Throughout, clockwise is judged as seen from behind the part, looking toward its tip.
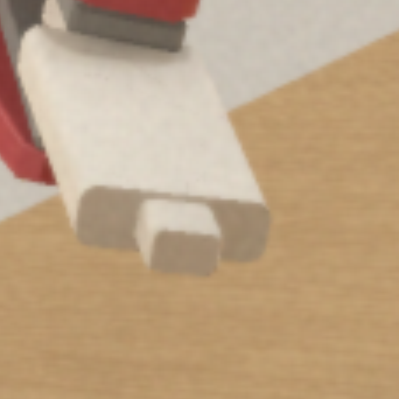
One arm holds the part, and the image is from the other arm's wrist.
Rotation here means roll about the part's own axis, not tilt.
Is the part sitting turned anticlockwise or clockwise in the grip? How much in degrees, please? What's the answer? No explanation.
5° clockwise
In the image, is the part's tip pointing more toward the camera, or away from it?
toward
